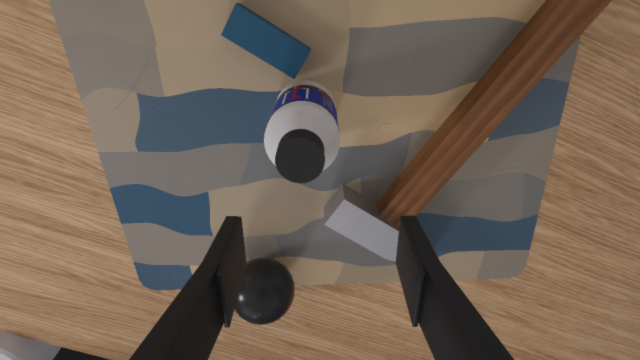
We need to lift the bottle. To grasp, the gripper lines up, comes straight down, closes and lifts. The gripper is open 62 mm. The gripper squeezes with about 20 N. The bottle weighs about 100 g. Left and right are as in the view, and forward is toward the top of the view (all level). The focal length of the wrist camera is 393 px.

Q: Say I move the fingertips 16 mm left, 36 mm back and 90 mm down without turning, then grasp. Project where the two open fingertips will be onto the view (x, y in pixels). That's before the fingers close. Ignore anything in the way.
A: (249, 203) and (344, 203)

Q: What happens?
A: The fingers miss it, and close on air.

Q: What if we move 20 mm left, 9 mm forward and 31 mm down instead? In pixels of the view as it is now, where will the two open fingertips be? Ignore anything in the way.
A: (210, 185) and (344, 185)

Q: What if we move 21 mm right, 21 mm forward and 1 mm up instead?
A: (293, 196) and (457, 196)

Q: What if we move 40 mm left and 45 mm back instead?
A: (165, 321) and (301, 321)

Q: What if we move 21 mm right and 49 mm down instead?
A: (301, 184) and (422, 184)
